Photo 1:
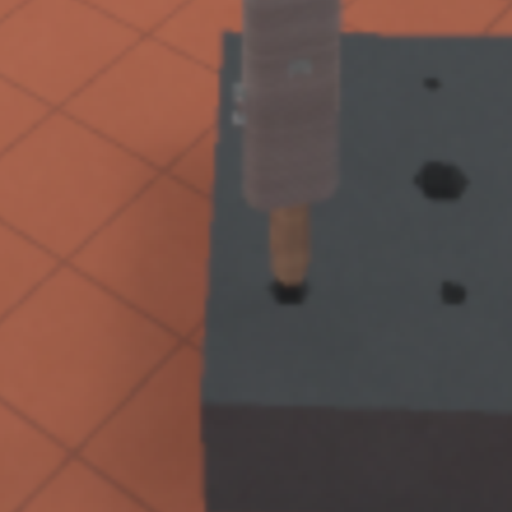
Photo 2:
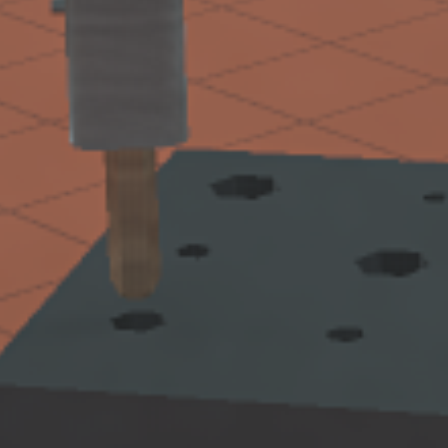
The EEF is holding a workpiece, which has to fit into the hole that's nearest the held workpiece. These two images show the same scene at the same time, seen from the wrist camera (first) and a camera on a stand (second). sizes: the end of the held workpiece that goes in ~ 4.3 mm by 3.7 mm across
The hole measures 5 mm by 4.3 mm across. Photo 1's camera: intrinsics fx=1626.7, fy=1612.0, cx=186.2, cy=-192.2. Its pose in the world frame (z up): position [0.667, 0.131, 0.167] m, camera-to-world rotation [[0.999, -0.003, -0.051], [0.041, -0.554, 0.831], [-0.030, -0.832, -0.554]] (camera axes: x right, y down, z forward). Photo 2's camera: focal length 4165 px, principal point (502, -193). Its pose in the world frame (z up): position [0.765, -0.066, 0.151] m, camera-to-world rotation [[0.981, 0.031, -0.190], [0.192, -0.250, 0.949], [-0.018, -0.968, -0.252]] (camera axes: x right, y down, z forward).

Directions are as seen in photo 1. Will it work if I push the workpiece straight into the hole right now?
No. Roll the workpiece 16.5 deg clockwise, as seen from its tail end. Then push it straight in.
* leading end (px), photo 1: (289, 275)
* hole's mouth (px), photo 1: (289, 289)
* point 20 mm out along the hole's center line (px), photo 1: (290, 163)
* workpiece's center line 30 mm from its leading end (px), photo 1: (291, 78)
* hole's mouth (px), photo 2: (138, 321)
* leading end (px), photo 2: (136, 294)
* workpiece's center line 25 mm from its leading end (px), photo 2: (124, 12)
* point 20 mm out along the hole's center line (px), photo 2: (128, 97)
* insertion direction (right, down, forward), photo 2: [0.02, 0.97, 0.25]
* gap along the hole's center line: 2.6 mm
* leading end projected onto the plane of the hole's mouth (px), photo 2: (137, 322)
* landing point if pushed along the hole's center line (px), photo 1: (289, 290)
